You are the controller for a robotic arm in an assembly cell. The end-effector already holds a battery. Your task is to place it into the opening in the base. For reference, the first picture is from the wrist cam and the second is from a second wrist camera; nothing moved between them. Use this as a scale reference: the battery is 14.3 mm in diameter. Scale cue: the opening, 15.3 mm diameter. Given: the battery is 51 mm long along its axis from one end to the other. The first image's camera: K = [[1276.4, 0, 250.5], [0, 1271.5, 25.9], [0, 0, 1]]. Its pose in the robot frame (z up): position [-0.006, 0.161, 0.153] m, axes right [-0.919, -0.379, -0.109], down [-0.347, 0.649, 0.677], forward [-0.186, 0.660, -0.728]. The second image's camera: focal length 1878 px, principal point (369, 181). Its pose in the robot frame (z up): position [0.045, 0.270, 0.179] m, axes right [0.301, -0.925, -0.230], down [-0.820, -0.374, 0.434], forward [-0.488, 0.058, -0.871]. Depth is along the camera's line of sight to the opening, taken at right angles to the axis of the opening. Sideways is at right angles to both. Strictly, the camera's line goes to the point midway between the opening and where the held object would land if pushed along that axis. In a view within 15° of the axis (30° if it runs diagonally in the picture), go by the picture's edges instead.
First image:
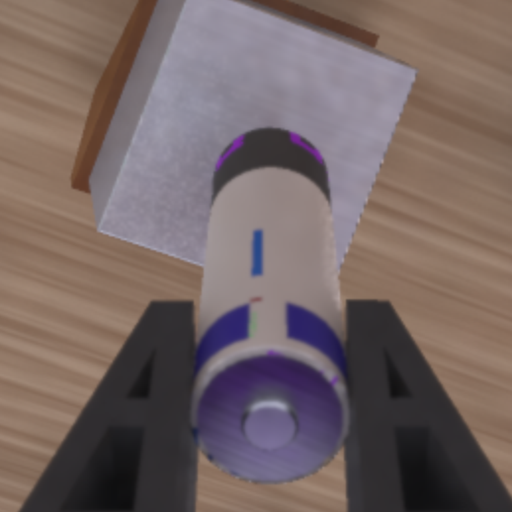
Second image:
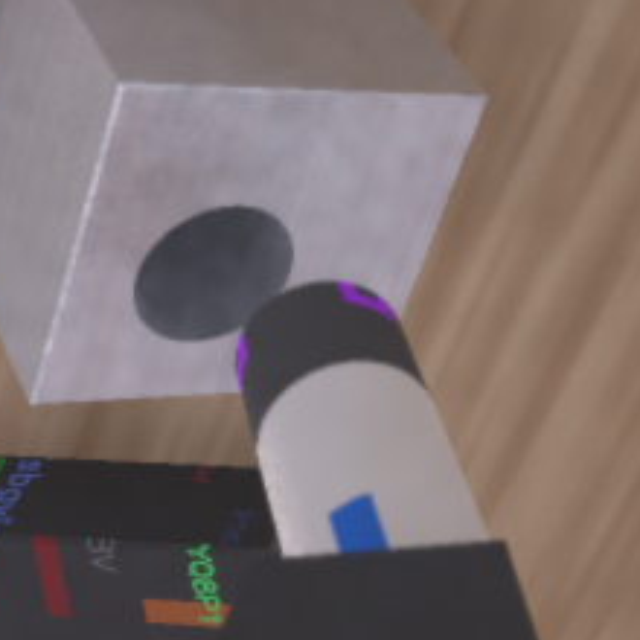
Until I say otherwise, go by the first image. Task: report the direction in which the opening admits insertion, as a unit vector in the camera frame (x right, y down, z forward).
[-0.16, -0.10, 0.98]
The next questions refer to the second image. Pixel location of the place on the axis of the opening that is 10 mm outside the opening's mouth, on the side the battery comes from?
(257, 346)
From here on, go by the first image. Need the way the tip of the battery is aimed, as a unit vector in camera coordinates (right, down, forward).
[0.02, -0.31, 0.95]
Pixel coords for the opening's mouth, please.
(267, 182)
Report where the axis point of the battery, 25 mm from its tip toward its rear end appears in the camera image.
(270, 278)
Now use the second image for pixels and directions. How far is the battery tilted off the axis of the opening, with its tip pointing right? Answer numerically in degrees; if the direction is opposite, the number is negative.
+8
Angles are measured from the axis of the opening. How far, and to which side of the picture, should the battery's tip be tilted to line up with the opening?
8° to the left
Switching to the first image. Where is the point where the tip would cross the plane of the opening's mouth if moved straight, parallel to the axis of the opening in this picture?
(252, 155)
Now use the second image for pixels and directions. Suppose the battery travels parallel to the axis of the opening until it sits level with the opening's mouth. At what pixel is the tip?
(251, 244)
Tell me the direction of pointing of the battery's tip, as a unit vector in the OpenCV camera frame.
[-0.21, -0.48, 0.85]
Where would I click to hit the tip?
(319, 351)
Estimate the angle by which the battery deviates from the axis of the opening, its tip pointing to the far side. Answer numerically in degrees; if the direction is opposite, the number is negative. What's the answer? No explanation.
+14
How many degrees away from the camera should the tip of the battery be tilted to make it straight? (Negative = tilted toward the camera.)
-14°
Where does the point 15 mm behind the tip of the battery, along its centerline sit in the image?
(355, 460)
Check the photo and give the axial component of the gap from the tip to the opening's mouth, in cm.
1.49
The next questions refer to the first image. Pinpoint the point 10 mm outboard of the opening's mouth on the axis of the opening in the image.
(281, 199)
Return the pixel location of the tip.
(271, 179)
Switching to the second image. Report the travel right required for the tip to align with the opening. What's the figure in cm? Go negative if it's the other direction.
-0.42
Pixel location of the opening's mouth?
(214, 275)
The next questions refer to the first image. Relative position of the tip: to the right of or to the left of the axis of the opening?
Left
